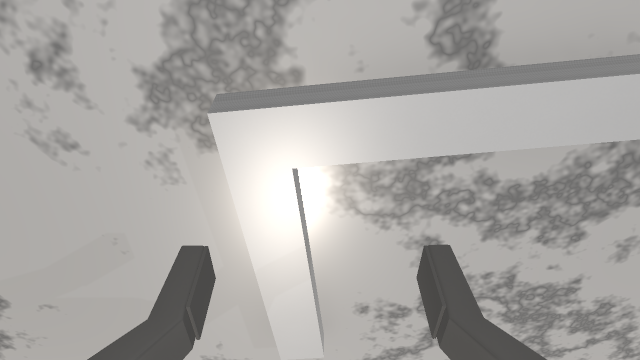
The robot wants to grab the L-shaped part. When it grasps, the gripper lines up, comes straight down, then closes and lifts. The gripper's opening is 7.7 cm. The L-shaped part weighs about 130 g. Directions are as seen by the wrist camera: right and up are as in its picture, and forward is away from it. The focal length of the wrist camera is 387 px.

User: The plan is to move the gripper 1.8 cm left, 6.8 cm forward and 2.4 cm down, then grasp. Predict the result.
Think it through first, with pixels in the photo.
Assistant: Open fingertips: (214, 279) and (354, 279)
Their height above the table: 0.6 cm
Way in: clear.
The fingers overlap it by 1.1 cm from their tips.
Width at the pads: 2.7 cm
Once gripped, the pads press on it head-on.
Weight: about 130 g
Center of mass: (349, 201), 6.5 cm horizontally from the middle of where it's gripped
The pads can hold that.
Answer: It's held firmly, and lifts cleanly.

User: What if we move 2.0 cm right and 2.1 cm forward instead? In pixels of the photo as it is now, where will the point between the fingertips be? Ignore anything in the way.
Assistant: (363, 251)

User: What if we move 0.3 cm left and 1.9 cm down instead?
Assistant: (308, 311)

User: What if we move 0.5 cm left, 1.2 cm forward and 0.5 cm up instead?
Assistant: (304, 242)

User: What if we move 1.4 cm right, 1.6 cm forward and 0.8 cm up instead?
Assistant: (351, 233)

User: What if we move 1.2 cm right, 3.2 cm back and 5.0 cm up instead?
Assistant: (356, 113)

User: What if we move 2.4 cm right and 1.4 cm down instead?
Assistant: (382, 298)

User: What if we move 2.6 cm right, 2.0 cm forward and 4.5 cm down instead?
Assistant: (378, 359)

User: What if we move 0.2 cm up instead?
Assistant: (316, 256)
